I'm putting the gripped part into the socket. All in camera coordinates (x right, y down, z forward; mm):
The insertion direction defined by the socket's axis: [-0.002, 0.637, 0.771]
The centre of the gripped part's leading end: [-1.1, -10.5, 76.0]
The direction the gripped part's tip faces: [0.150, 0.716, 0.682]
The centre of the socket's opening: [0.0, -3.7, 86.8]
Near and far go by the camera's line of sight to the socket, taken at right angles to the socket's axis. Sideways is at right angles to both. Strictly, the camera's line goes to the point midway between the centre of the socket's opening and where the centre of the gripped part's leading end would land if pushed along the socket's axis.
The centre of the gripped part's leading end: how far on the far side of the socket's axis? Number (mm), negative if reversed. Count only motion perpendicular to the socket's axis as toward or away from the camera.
-1.6
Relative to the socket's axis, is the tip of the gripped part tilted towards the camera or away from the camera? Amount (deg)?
7° towards
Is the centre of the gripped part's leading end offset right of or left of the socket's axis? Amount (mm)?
1.1 mm left
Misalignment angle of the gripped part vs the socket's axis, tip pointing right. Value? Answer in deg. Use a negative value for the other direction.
+9
